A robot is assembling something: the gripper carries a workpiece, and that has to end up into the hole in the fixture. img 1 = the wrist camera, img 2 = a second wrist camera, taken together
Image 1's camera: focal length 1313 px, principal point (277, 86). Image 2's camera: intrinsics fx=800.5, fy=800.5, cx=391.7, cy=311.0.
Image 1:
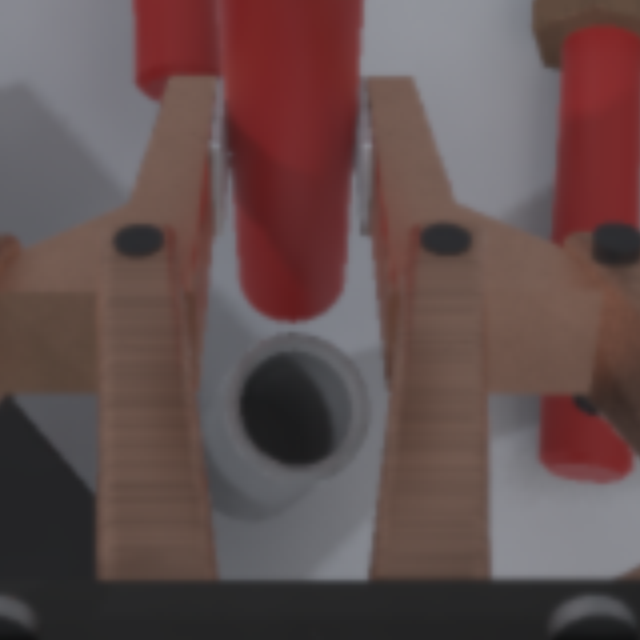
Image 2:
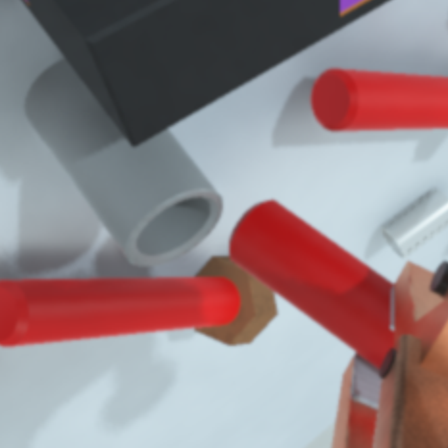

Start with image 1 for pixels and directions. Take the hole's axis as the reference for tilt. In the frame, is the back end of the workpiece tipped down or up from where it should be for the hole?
up
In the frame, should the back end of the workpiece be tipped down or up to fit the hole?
down
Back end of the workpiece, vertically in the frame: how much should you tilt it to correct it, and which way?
10°, down
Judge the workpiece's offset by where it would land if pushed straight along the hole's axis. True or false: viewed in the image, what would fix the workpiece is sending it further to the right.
True
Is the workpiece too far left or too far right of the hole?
left
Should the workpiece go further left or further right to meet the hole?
right
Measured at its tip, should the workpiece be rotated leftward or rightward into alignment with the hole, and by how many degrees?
Leftward, 12°
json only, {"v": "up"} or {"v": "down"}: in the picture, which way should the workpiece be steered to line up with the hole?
{"v": "down"}
